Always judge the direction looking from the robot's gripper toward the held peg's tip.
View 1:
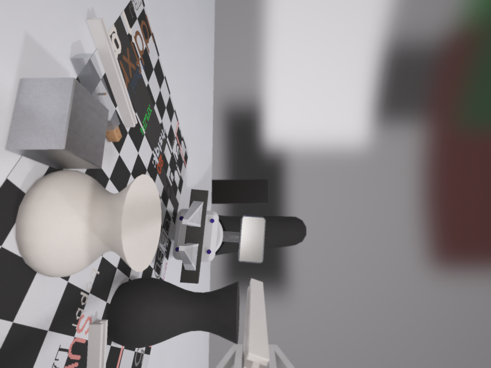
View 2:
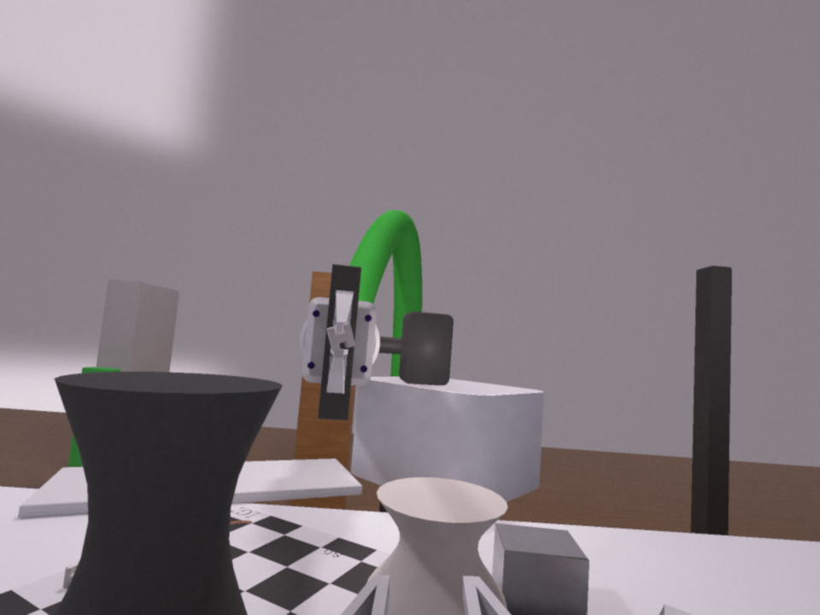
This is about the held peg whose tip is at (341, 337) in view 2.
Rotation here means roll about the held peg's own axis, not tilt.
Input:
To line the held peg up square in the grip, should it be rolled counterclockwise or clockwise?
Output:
Counterclockwise
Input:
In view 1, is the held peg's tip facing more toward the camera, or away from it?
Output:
Away
